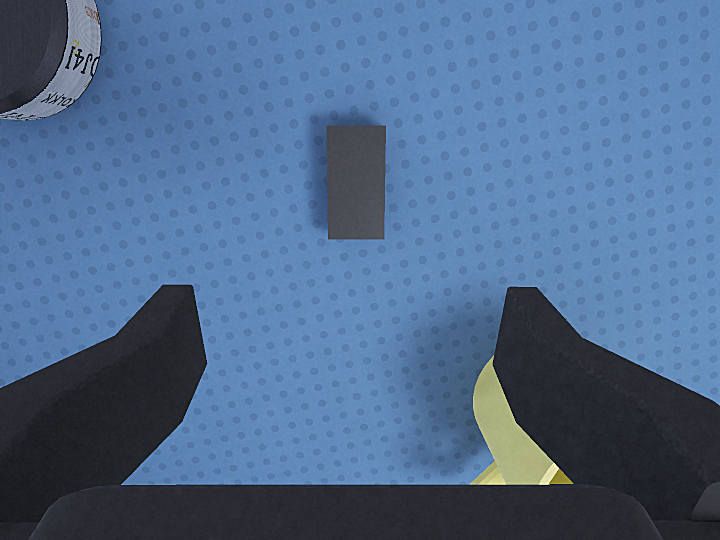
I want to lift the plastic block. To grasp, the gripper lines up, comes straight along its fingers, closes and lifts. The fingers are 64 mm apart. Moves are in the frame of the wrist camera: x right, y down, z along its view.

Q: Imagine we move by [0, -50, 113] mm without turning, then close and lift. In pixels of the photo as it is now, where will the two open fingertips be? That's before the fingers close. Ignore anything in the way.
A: [285, 188] and [424, 190]

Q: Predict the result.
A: The fingers miss it, and close on air.

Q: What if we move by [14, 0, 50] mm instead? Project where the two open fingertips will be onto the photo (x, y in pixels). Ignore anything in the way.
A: [297, 307] and [494, 308]

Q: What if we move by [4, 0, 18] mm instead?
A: [241, 318] and [493, 319]

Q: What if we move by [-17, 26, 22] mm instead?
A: [166, 414] and [410, 415]

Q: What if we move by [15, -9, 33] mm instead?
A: [293, 281] and [515, 282]

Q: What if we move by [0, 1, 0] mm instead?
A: [200, 331] and [499, 332]

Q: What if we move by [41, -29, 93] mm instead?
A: [375, 229] and [528, 230]
